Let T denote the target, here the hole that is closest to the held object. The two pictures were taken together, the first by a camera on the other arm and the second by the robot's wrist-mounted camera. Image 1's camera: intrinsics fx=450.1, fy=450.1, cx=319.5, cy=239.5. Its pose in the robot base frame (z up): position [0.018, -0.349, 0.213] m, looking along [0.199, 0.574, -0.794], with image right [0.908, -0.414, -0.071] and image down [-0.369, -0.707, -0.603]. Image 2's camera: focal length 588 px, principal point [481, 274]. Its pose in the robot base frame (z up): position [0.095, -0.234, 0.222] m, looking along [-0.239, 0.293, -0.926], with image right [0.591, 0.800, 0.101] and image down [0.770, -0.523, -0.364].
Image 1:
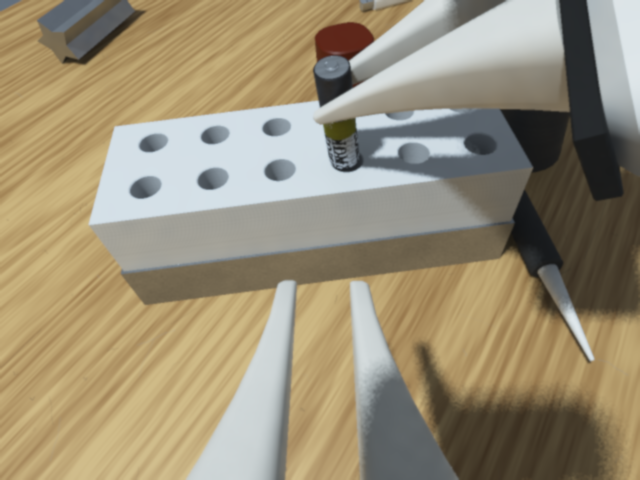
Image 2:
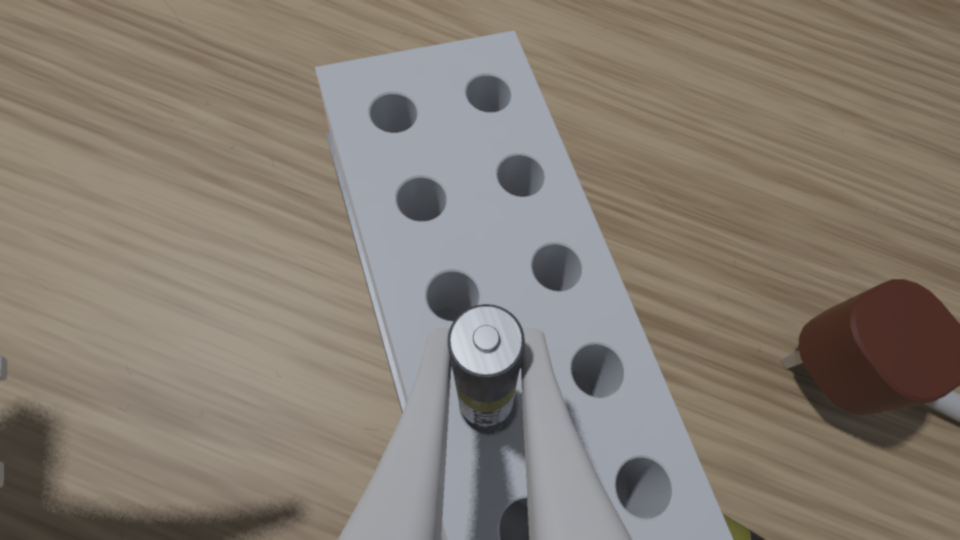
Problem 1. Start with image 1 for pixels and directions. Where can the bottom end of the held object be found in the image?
[344, 157]

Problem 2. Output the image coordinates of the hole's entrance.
[347, 160]

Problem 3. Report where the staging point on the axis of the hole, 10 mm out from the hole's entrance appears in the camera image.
[346, 144]

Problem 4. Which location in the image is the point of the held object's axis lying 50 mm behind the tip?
[331, 67]

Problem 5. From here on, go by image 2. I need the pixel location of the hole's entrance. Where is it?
[488, 405]

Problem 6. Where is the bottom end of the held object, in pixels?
[485, 398]

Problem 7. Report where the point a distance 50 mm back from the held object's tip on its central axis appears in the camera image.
[486, 339]

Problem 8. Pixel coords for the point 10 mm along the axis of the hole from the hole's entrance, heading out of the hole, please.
[493, 398]

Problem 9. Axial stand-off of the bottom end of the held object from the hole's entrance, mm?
3 mm

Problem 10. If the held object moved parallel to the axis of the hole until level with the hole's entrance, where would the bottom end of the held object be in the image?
[484, 400]

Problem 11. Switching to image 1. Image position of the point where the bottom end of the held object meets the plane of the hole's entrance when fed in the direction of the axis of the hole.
[344, 161]

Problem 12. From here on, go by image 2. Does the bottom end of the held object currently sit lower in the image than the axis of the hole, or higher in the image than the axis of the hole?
higher

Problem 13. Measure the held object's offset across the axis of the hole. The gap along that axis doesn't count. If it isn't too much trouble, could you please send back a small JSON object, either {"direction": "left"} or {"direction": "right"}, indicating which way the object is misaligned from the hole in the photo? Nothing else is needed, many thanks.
{"direction": "left"}

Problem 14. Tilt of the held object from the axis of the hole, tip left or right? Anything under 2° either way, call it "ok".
right

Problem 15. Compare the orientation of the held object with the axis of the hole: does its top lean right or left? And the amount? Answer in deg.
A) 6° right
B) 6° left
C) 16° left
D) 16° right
B

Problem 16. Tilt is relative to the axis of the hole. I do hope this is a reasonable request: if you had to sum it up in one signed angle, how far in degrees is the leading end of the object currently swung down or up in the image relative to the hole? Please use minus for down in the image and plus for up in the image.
-3°

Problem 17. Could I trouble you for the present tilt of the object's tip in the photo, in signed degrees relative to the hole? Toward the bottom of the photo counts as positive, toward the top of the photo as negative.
+3°
